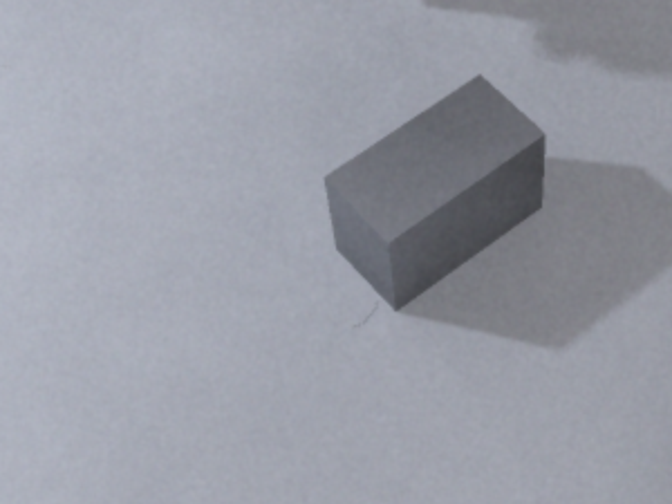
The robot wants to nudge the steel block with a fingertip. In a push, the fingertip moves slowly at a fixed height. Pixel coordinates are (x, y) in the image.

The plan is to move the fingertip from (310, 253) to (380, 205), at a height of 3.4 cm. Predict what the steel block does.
It slides along with almost no turn.
